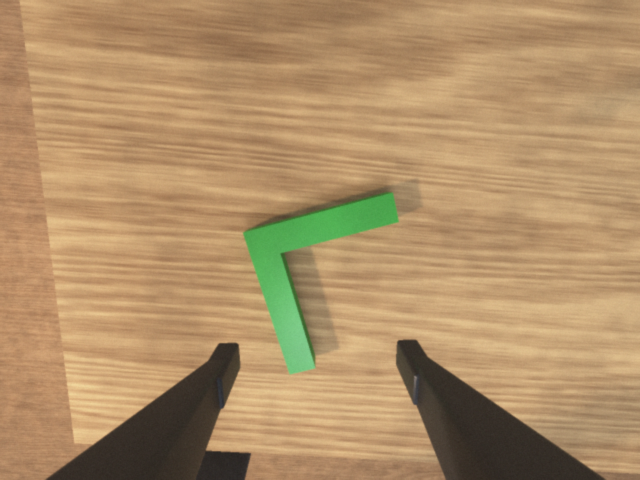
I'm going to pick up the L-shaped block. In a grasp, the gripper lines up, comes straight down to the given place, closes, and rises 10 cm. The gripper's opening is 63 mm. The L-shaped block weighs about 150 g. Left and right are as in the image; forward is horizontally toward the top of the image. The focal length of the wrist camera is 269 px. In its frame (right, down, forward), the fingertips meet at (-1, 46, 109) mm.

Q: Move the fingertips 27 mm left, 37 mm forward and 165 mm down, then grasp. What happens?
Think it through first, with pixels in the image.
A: Open fingertips: (256, 216) and (321, 215)
Their height above the table: 13 mm
Way in: a finger hits the L-shaped block at (322, 221).
Answer: A finger hits the L-shaped block on the way in.

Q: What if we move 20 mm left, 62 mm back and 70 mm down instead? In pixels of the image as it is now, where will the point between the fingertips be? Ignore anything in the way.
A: (289, 370)

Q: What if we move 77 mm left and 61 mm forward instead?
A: (99, 200)

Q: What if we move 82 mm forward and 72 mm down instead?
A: (317, 158)

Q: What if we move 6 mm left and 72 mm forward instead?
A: (299, 169)
